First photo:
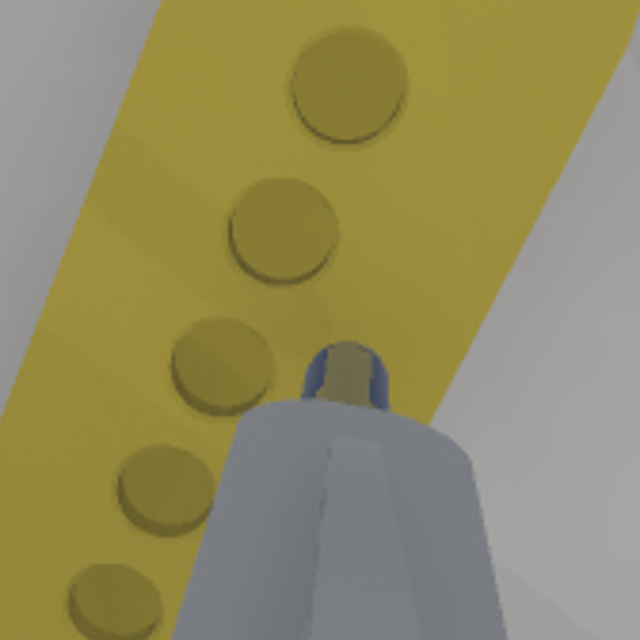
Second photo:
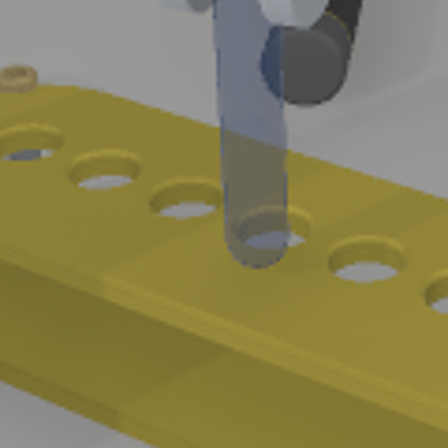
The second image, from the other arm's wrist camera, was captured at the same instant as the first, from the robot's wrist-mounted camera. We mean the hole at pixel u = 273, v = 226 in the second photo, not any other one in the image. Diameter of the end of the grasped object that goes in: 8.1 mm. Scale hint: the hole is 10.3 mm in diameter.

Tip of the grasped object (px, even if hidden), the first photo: (347, 371)
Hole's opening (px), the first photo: (219, 371)
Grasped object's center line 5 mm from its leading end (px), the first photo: (346, 387)
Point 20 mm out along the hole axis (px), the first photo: (193, 440)
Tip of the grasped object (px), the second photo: (258, 263)
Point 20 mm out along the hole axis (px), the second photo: (268, 95)
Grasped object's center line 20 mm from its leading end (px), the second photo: (252, 126)
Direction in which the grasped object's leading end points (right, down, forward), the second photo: [-0.01, 0.90, 0.44]
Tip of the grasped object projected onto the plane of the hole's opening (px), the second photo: (259, 277)
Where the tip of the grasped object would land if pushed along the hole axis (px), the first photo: (347, 365)
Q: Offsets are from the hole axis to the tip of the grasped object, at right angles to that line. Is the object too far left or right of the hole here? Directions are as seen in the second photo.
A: left
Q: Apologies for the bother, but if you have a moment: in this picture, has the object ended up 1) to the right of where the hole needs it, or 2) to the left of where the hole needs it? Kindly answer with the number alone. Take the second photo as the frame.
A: 2
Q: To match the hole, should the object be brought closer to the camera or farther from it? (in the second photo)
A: Farther
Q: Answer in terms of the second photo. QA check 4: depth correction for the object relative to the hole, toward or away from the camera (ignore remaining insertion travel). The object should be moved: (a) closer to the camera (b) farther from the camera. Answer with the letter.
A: b
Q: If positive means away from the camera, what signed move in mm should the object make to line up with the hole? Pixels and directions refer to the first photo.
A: +3.6 mm
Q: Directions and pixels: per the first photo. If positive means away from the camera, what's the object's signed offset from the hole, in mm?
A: -3.6 mm
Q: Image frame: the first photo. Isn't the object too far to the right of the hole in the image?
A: Yes
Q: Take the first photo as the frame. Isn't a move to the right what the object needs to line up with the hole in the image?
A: No
